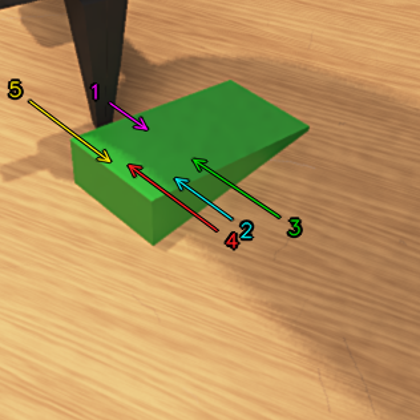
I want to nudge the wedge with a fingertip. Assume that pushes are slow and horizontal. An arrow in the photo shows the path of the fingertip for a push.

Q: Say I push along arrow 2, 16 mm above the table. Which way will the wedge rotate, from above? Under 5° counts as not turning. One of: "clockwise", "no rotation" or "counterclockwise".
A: clockwise
